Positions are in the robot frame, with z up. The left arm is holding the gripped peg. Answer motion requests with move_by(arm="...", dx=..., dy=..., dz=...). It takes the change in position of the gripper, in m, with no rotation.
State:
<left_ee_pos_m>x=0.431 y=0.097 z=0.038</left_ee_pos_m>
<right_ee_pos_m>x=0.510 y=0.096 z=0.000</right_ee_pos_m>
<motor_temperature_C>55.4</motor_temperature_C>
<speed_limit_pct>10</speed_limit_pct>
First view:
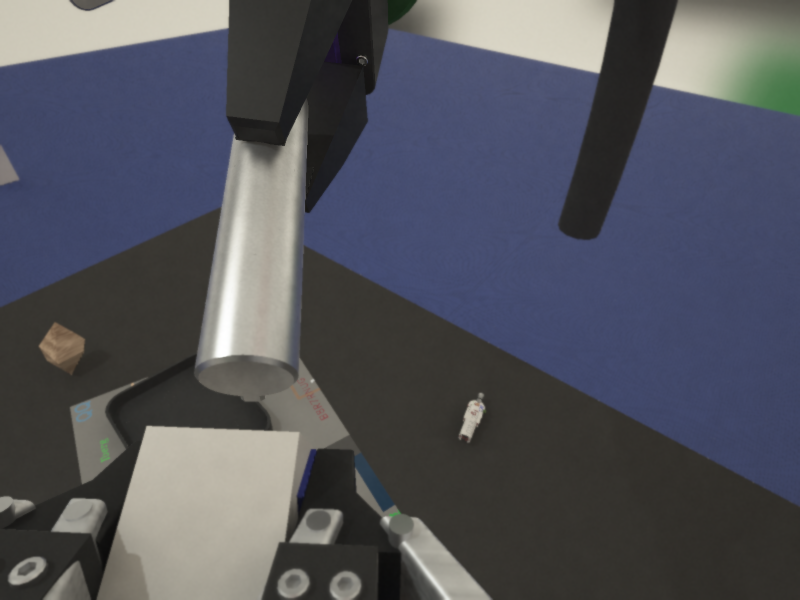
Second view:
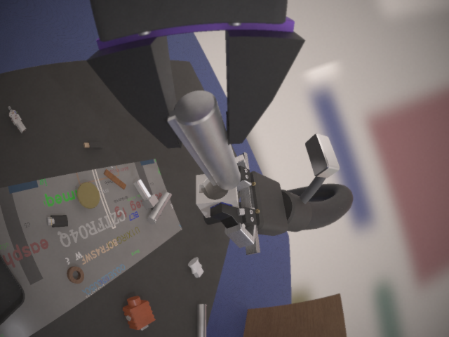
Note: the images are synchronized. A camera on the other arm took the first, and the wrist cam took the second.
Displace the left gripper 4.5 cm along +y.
move_by(arm="left", dx=0.000, dy=0.045, dz=0.000)
